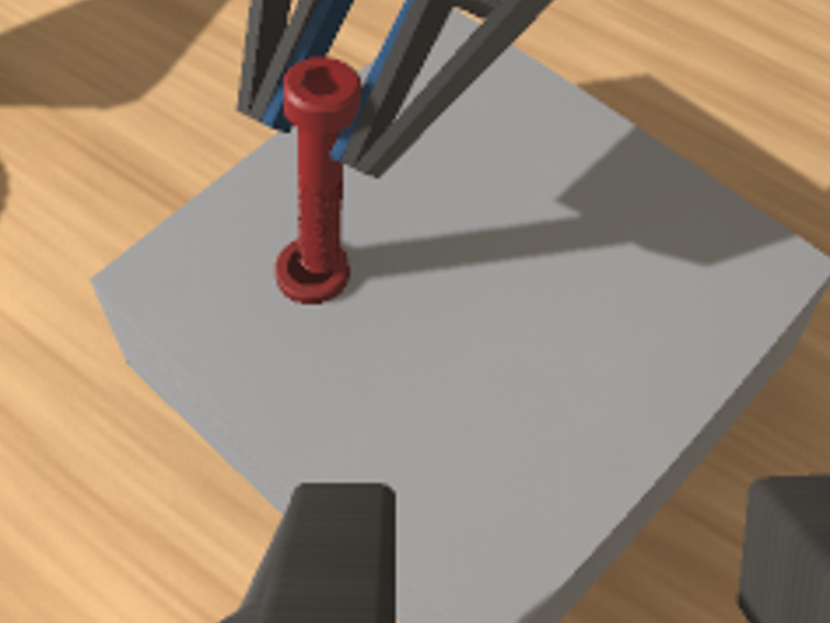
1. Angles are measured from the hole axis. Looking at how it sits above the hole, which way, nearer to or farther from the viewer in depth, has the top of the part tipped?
Away from the viewer
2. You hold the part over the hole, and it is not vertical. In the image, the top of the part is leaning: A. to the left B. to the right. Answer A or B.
B
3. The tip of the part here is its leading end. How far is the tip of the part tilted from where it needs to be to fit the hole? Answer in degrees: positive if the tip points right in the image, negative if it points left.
-5°
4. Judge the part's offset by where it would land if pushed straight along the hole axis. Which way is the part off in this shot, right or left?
It's off to the right.
